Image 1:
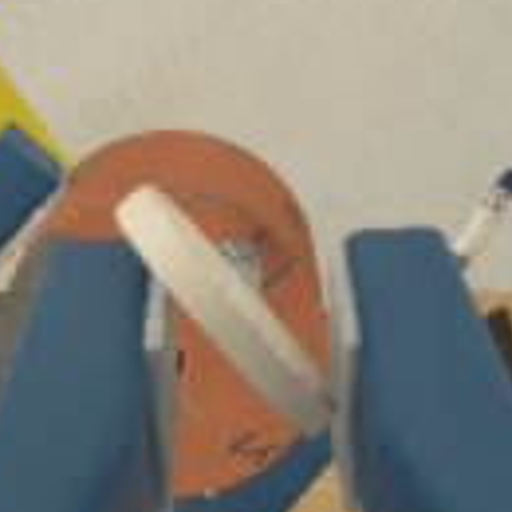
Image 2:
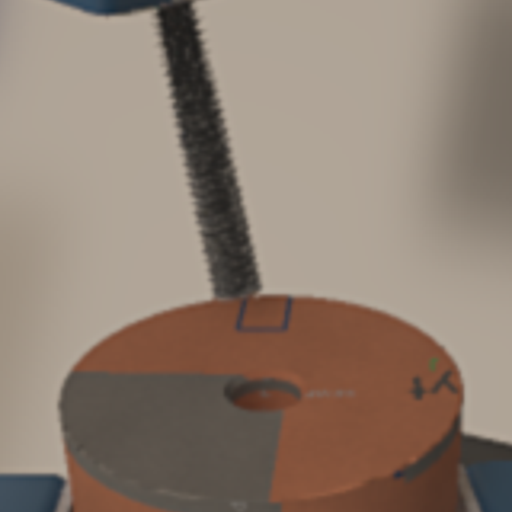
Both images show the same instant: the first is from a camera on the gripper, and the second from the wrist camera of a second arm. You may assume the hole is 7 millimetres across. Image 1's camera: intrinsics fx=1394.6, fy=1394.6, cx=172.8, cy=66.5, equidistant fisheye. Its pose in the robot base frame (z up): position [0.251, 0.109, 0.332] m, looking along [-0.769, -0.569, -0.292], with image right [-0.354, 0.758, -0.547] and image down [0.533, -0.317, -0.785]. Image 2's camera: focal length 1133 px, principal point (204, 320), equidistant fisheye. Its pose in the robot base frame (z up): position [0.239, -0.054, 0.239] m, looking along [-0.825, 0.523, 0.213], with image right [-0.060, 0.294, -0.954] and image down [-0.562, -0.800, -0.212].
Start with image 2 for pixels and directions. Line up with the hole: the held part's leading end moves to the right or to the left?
right
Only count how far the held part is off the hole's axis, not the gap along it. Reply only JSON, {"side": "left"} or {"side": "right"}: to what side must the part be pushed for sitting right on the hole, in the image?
{"side": "right"}
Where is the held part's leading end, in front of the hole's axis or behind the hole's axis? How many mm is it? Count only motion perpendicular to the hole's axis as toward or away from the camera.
17.2 mm behind
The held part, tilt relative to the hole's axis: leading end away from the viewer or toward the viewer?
toward
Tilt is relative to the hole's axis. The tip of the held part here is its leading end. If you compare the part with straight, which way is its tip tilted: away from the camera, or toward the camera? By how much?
Toward the camera, 10 degrees
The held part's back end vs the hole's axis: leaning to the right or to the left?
left
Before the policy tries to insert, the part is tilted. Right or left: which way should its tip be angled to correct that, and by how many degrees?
Left, 9 degrees
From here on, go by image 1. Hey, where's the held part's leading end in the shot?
(234, 260)
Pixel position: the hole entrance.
(156, 364)
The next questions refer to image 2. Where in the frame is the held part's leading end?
(238, 293)
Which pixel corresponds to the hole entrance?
(266, 389)
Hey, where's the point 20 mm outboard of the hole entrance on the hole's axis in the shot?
(257, 200)
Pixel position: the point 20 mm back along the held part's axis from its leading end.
(199, 119)
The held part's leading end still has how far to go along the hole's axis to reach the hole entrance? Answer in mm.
2.5 mm
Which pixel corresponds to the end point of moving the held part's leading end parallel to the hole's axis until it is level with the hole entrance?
(239, 314)
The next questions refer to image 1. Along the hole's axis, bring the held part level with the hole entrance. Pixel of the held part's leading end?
(234, 253)
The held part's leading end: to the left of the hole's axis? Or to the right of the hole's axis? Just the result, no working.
right
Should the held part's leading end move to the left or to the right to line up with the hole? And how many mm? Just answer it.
8.3 mm left
